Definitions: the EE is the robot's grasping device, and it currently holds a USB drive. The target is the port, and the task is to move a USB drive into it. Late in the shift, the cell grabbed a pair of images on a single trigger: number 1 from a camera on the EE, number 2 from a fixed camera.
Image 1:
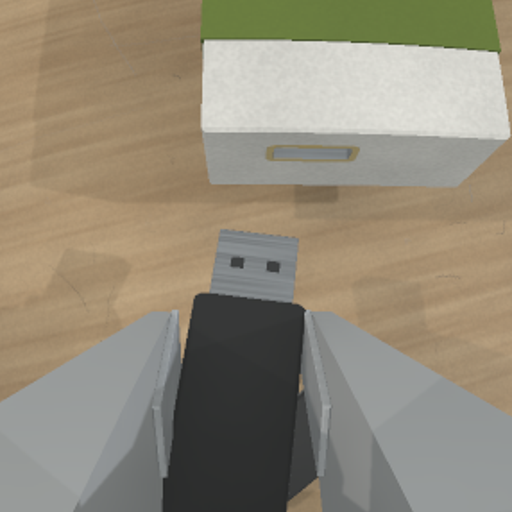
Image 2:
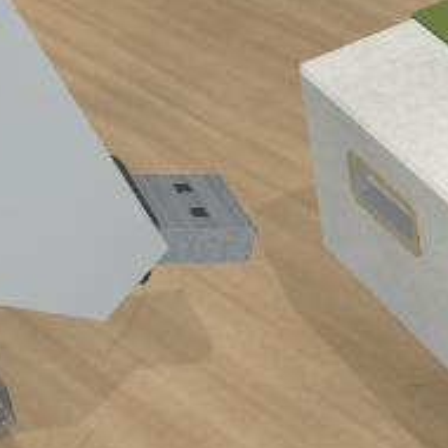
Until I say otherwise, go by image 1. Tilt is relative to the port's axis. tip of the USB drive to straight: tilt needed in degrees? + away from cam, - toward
-21°

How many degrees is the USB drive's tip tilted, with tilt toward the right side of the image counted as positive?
6°

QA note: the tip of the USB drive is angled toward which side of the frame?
Right

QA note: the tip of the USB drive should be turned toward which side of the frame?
Left

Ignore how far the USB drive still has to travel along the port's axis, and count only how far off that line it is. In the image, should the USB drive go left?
No
